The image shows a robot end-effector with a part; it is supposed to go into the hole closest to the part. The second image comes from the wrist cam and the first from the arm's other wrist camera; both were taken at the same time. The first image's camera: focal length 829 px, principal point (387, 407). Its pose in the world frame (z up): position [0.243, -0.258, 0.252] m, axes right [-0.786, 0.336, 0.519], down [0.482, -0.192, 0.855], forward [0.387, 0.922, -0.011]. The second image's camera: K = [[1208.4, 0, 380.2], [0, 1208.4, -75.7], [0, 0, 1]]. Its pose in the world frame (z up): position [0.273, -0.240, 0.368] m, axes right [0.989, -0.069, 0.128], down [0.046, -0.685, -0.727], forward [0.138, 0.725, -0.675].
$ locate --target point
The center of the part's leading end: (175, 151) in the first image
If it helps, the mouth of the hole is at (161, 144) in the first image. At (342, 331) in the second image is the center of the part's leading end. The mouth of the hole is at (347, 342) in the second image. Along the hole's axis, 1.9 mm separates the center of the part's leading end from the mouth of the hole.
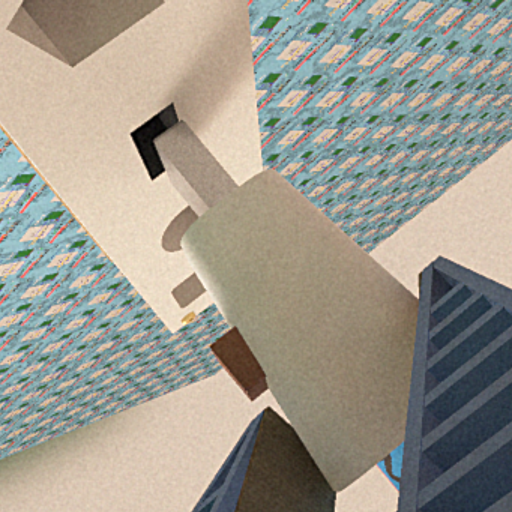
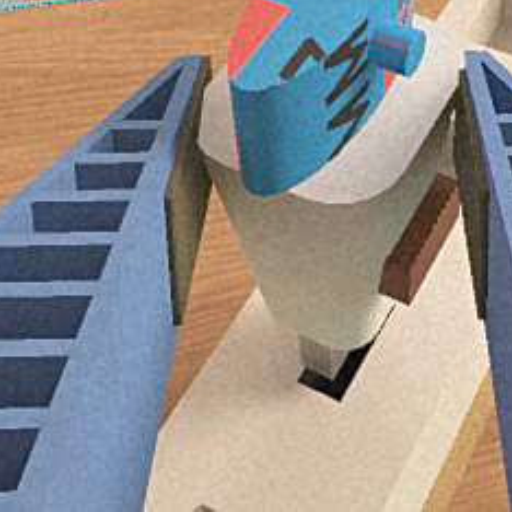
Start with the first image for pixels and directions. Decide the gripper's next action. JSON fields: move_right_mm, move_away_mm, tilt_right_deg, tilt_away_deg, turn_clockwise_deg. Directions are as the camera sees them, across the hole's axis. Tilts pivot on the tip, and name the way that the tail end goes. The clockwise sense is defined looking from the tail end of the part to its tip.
{"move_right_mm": -0.8, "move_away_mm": -0.3, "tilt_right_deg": 0, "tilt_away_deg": 0, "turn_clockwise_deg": 0}

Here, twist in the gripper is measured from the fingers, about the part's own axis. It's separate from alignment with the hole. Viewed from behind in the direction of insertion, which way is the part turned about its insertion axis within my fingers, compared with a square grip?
Clockwise

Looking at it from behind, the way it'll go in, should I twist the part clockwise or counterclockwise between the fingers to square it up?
counterclockwise
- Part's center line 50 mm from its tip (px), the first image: (398, 419)
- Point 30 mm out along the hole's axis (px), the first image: (295, 306)
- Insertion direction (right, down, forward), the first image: [-0.64, -0.77, -0.01]
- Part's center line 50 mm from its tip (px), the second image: (332, 98)
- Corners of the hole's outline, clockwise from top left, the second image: (354, 285), (396, 304), (340, 402), (296, 381)
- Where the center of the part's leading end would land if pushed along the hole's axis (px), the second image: (343, 338)
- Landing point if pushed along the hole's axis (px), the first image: (166, 141)
